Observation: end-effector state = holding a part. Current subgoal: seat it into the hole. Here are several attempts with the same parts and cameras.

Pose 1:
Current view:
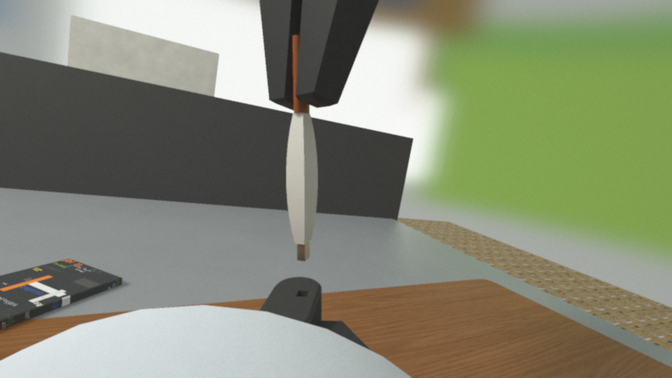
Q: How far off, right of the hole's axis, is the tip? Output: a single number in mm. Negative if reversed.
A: +0.4
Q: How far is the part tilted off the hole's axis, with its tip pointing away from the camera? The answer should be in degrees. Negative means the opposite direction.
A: 0
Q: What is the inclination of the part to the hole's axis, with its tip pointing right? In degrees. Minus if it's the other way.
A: 0
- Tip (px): (303, 259)
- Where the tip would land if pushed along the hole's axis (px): (303, 288)
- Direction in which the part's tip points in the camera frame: [0.00, 0.99, 0.15]

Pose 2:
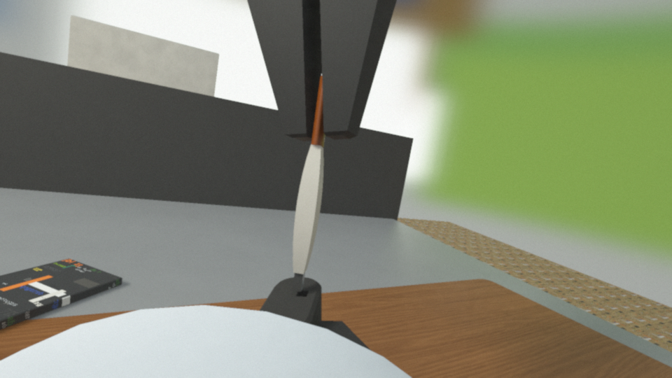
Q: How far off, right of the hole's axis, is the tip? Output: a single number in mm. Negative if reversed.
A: -1.6
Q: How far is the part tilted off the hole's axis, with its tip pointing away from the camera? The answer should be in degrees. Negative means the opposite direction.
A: -7
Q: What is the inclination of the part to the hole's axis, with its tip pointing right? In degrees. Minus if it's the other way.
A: -8
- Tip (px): (297, 289)
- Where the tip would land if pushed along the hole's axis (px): (297, 293)
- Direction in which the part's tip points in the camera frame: [-0.14, 0.99, 0.01]

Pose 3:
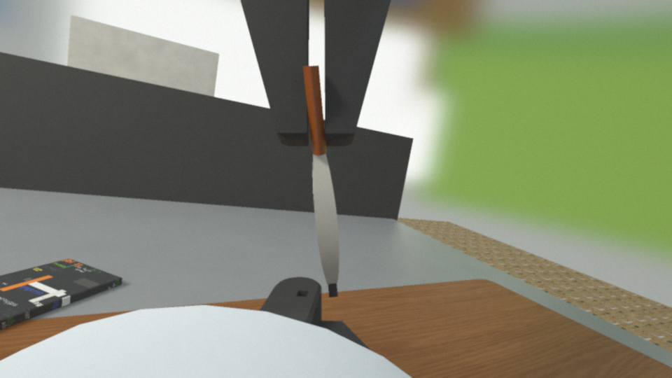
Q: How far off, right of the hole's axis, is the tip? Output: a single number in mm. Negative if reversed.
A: +9.8
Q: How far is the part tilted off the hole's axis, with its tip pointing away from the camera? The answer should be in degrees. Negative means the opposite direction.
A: +12
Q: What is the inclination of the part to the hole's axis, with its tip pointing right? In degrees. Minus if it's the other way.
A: +5
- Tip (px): (333, 293)
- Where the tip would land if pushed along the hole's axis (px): (333, 295)
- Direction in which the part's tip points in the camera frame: [0.08, 0.93, 0.36]

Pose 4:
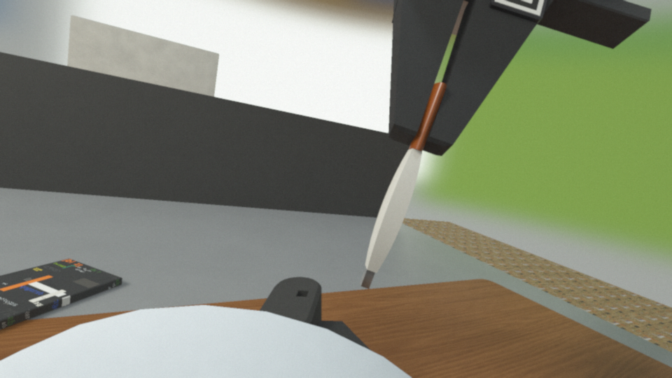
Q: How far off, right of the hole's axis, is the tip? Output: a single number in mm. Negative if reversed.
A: +20.1
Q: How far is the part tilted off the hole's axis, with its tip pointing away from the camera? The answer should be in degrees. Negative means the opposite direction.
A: -6
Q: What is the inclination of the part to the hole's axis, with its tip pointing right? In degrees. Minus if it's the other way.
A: -20
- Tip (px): (364, 285)
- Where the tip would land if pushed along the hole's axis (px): (364, 292)
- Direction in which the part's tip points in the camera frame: [-0.35, 0.94, 0.04]

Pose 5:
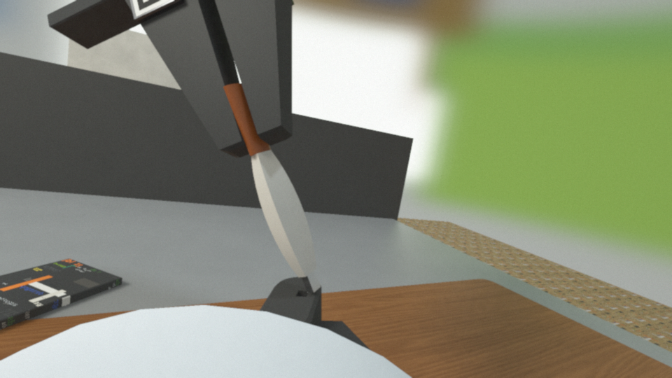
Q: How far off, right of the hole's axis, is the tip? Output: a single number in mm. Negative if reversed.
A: +3.8
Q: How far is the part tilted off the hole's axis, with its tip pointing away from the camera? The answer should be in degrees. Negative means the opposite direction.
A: -5
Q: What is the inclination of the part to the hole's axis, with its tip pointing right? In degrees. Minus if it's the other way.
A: +20
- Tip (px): (314, 289)
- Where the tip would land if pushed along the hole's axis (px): (314, 293)
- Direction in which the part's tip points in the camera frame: [0.35, 0.93, 0.09]

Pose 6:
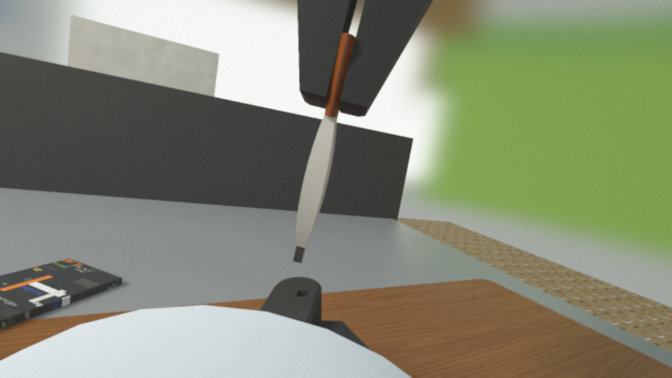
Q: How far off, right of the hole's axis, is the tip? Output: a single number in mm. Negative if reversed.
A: -1.2
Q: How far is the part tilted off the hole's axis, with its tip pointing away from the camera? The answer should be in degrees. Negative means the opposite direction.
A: +8
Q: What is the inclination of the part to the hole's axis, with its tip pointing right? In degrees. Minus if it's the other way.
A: -12
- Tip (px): (298, 259)
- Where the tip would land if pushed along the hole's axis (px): (298, 291)
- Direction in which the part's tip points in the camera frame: [-0.23, 0.94, 0.25]
